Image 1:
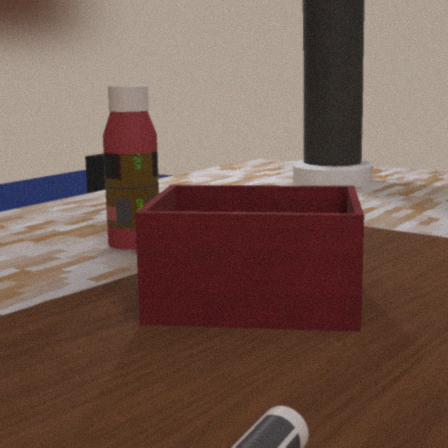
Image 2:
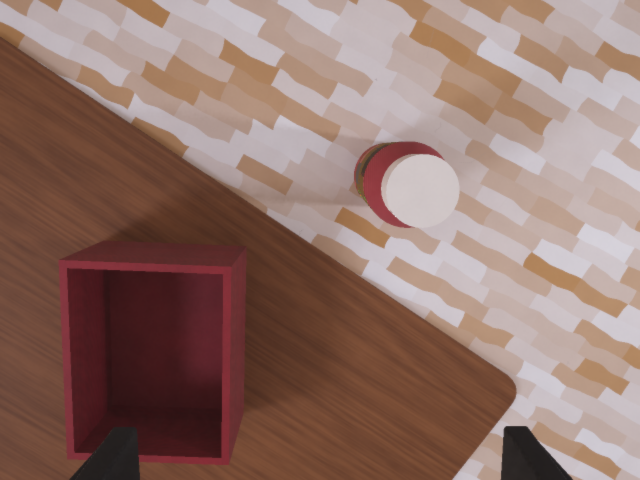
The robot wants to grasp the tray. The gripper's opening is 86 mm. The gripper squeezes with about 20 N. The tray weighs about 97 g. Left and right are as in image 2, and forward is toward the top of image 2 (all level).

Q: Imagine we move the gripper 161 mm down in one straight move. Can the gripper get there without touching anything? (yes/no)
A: no

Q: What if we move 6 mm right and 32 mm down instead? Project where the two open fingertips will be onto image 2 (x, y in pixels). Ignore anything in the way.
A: [194, 404] and [483, 403]
